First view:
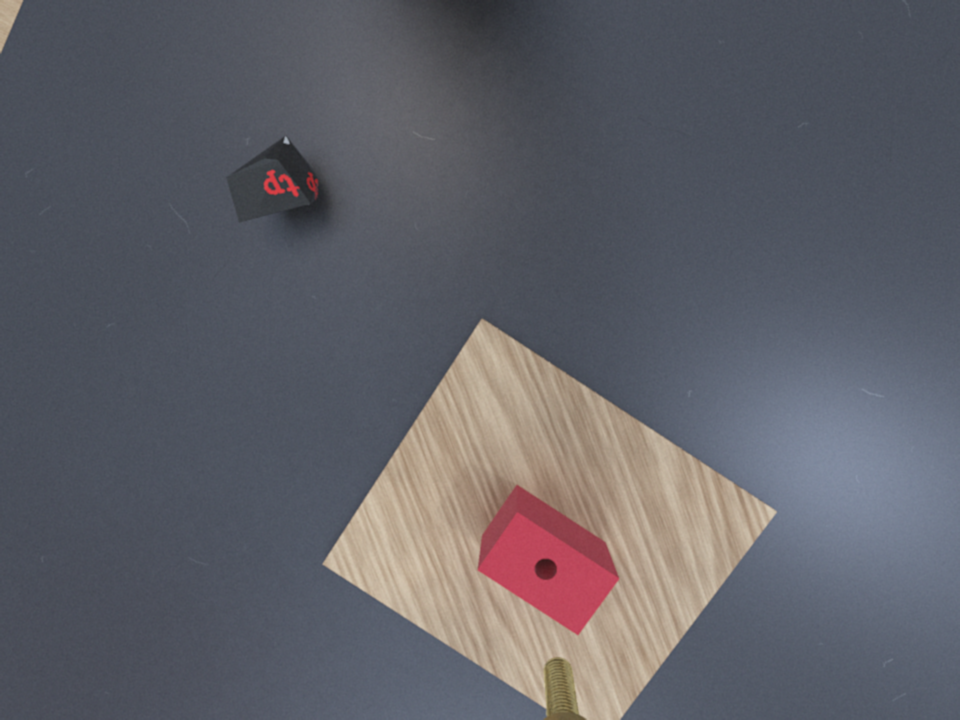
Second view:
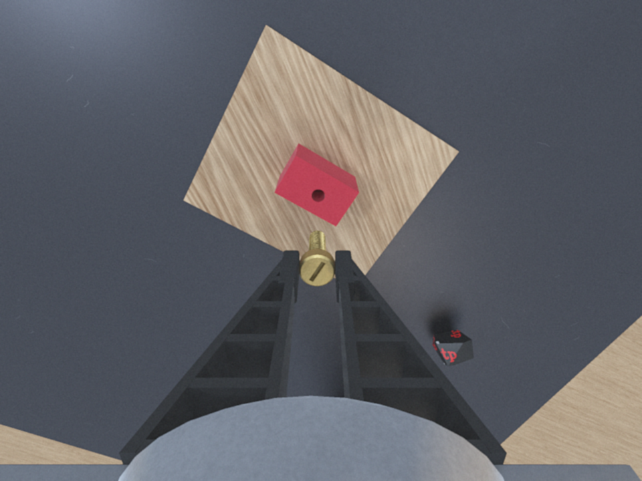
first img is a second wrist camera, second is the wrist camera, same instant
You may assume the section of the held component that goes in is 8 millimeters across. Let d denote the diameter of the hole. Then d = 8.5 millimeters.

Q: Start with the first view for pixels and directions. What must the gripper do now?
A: It's lined up and straight, so guide it straight in.
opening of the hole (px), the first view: [545, 569]
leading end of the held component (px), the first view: [557, 669]
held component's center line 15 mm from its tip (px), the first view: [562, 708]
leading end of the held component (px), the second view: [317, 237]
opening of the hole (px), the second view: [318, 195]
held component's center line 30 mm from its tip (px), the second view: [317, 268]
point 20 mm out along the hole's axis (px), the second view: [318, 207]
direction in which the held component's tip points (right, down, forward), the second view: [-0.01, -0.45, 0.89]
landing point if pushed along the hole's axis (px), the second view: [318, 195]
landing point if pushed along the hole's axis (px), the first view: [546, 569]

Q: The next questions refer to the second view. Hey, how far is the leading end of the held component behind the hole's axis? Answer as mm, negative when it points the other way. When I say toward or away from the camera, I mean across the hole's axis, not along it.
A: 0
